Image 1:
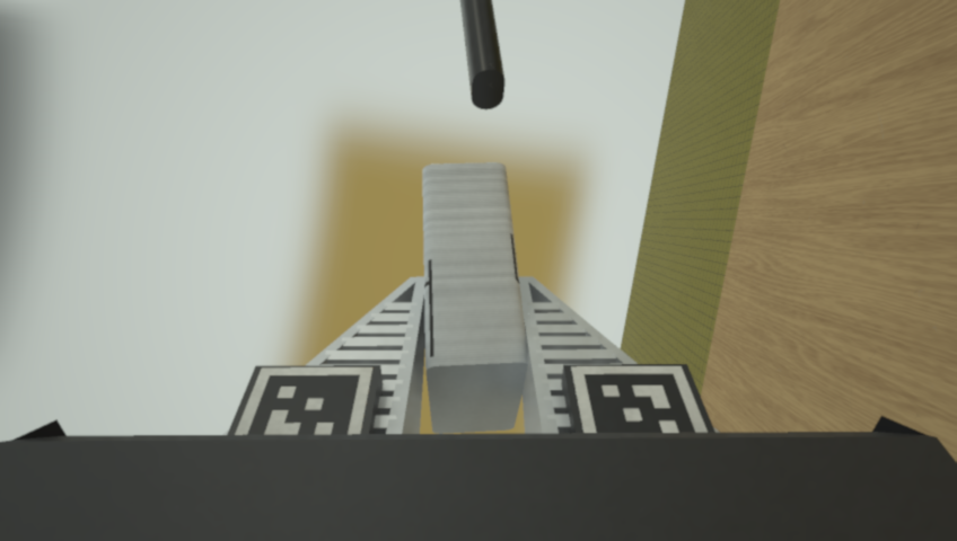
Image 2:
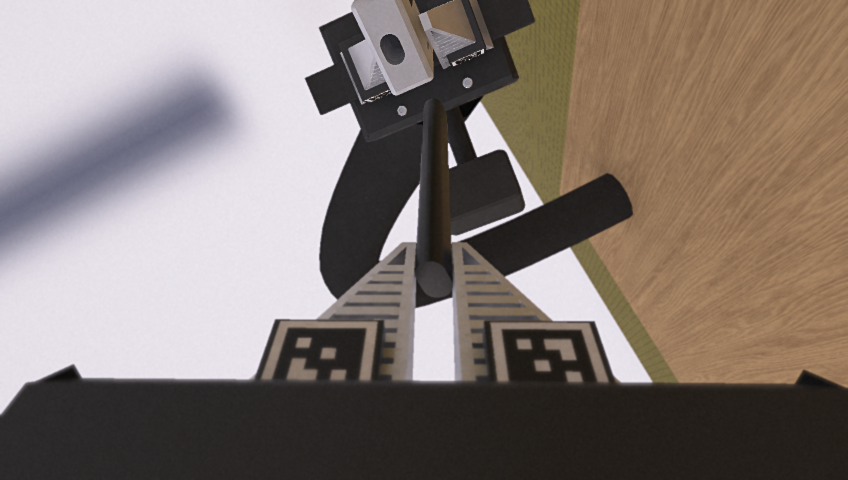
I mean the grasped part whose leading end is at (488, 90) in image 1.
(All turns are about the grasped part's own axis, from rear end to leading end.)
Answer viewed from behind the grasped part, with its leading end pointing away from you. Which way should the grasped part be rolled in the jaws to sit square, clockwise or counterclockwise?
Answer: Clockwise
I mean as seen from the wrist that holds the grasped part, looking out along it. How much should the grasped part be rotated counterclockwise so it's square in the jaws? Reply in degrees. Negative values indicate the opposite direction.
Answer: -24.2
